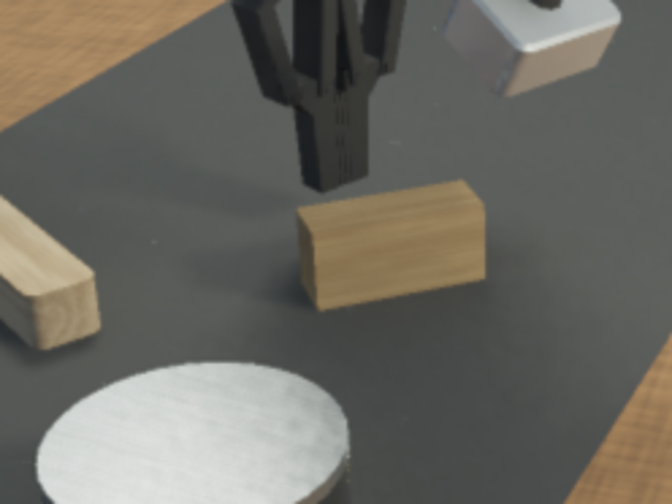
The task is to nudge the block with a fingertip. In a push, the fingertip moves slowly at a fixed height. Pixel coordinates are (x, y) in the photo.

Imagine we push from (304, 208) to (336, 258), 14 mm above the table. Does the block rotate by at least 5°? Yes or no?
Yes
